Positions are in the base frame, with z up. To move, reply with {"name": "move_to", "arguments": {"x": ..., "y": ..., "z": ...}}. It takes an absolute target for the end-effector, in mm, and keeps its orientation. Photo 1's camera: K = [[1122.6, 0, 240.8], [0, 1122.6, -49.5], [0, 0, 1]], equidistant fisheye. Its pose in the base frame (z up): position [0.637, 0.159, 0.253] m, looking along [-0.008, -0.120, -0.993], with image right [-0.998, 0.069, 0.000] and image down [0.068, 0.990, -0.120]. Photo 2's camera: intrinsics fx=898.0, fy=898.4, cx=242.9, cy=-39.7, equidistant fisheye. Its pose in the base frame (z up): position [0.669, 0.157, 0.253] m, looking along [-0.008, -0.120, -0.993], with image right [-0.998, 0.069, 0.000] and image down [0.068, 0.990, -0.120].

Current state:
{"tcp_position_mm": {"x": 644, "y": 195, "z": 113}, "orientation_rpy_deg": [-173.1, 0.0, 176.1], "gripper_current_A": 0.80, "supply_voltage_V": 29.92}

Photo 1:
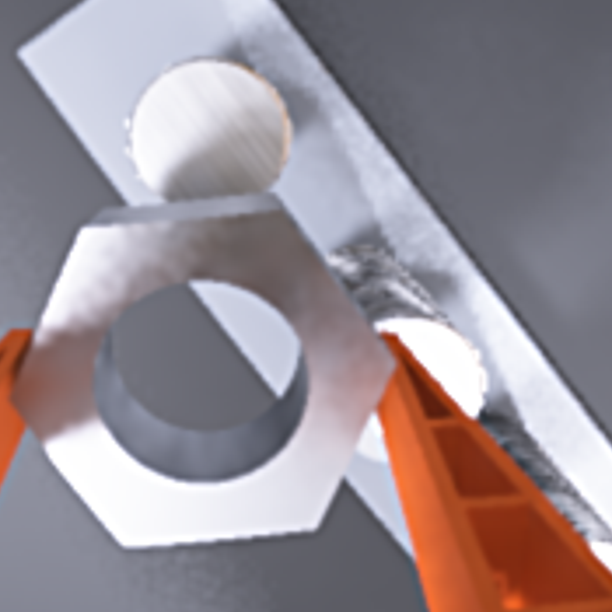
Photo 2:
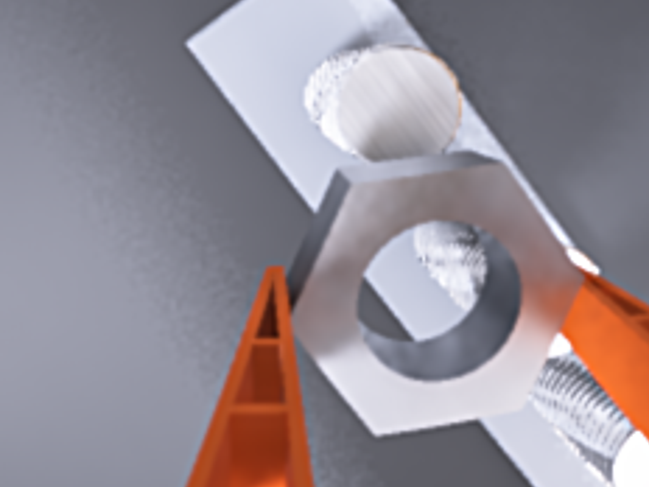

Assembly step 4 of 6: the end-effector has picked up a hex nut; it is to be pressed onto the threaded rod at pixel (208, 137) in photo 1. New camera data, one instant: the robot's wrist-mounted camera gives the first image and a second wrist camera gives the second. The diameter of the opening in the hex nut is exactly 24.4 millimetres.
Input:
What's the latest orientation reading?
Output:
[-173.1, 0.0, 176.1]
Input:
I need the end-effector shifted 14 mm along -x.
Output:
{"name": "move_to", "arguments": {"x": 630, "y": 195, "z": 113}}
